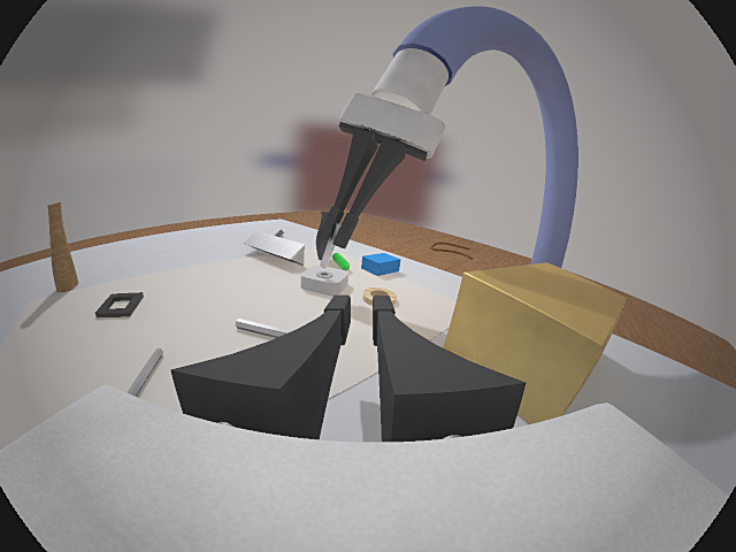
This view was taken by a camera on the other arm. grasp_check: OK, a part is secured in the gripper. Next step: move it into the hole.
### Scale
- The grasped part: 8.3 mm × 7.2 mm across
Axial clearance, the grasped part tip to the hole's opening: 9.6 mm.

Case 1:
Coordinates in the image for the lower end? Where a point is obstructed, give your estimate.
(323,266)
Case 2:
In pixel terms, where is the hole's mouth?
(324,273)
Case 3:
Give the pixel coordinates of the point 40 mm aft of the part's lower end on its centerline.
(335,232)
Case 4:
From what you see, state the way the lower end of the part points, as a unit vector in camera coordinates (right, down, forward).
[-0.37, 0.85, 0.37]
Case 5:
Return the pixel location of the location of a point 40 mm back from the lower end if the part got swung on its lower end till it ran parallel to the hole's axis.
(325,230)
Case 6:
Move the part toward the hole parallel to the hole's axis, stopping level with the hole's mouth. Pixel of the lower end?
(322,275)
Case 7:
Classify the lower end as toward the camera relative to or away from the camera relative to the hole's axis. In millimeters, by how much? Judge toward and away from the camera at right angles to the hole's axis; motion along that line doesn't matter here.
Unclear from this view: probably between 11.0 mm toward and 4.0 mm away. A closer look or another angle would help.
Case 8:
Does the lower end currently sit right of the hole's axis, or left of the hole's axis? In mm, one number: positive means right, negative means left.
-1.7
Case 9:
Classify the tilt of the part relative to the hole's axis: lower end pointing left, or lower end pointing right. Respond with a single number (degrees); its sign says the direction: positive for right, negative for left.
-14
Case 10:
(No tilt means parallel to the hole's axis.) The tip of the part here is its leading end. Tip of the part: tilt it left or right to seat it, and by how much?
Right by 14°
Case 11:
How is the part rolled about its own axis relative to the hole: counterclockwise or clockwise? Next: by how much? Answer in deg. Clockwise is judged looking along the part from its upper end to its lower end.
Can't tell exactly from this view: probably between 54 degrees clockwise and 15 degrees counterclockwise. A closer look or another angle would help.
